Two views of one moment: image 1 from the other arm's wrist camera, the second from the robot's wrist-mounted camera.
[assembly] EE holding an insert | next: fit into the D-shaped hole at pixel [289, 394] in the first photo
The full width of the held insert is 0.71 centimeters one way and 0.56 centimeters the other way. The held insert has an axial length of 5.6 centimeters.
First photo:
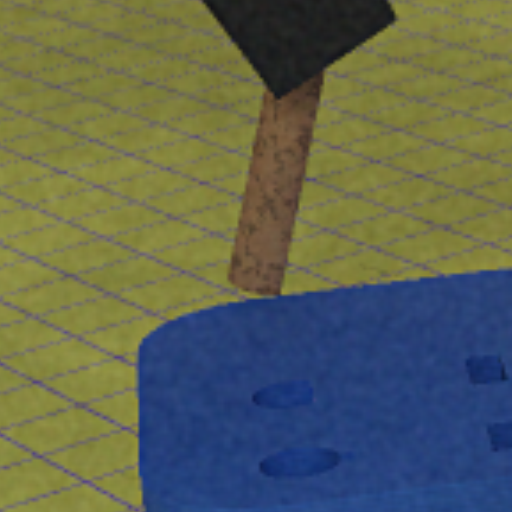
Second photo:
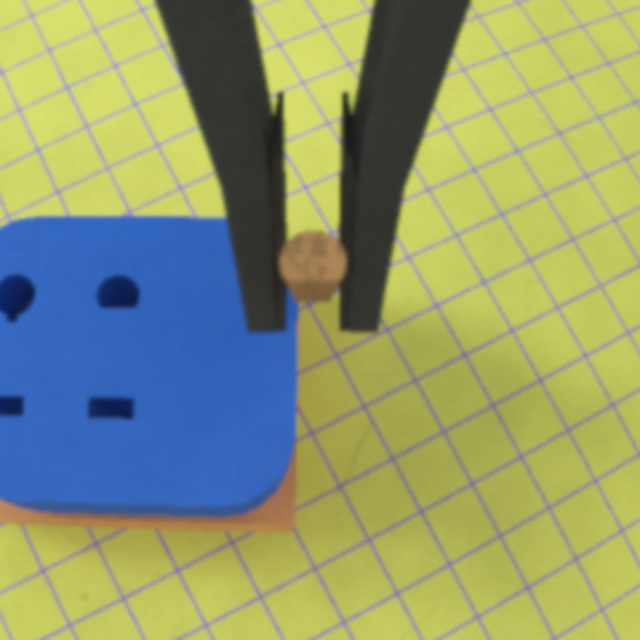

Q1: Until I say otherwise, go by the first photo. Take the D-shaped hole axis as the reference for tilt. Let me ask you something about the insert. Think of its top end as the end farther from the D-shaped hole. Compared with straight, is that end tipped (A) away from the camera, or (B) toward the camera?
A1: B
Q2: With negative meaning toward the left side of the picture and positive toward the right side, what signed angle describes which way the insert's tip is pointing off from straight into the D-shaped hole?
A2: -16.3°
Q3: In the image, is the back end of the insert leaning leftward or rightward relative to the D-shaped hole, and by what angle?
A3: Rightward, 16.3°
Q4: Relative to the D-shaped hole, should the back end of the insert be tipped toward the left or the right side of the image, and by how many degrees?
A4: Toward the left side, 16.3 degrees
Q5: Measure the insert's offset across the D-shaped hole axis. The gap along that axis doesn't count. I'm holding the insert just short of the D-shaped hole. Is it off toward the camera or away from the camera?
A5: It's off away from the camera.
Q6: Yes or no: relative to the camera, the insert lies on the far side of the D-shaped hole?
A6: Yes
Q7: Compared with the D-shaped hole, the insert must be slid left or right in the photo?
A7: Right
